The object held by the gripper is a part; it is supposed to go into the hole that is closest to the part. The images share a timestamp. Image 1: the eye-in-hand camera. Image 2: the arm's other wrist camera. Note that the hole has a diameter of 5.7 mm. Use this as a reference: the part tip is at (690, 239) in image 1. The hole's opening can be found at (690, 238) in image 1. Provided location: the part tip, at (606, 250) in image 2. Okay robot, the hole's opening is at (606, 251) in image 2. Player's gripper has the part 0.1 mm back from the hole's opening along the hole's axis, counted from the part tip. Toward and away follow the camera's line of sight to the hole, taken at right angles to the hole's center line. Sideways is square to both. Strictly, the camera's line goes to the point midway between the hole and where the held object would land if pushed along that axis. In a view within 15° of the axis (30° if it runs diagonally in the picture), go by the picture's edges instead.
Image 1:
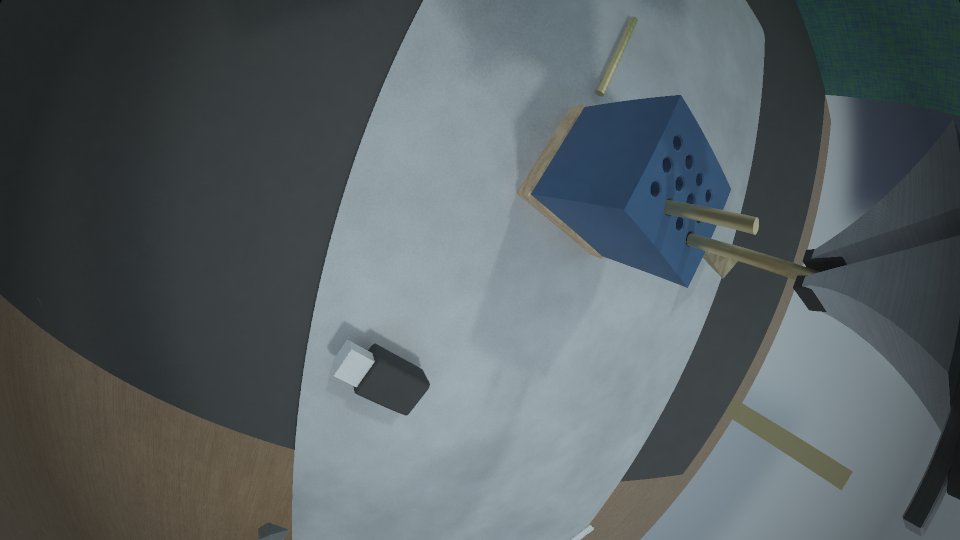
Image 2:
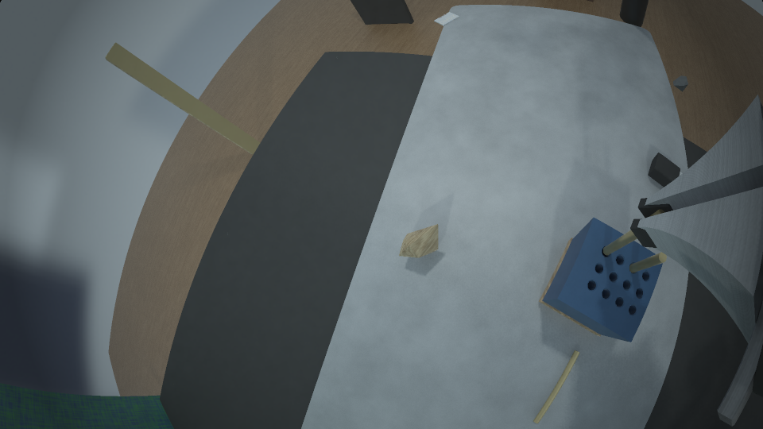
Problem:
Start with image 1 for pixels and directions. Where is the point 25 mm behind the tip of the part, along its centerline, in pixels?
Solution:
(741, 254)
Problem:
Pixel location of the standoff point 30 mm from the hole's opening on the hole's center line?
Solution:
(752, 256)
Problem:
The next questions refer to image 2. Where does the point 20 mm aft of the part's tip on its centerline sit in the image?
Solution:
(619, 243)
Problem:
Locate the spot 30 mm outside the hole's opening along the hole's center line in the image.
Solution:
(625, 240)
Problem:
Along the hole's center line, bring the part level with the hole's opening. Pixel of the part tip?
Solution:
(606, 250)
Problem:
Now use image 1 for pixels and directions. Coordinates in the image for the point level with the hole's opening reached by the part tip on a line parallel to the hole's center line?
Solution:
(689, 239)
